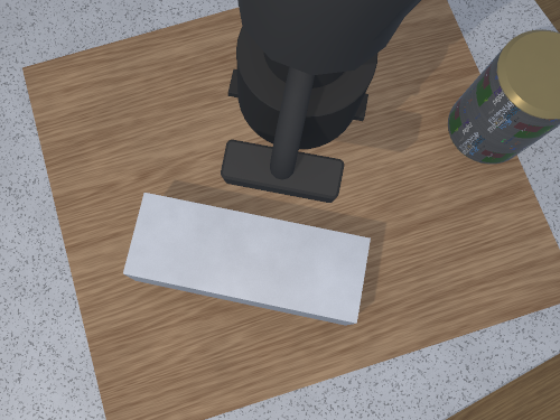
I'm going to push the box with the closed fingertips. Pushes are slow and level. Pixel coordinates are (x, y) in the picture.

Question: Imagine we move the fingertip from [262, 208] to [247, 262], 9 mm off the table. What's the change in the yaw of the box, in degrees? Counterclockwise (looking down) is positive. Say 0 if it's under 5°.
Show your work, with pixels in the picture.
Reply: In the picture, it goes mostly down.
The center of mass is at [247, 260].
The push's line passes through the center of mass.
Pushing down, through the center of mass, slides it with almost no turn.
Answer: 0
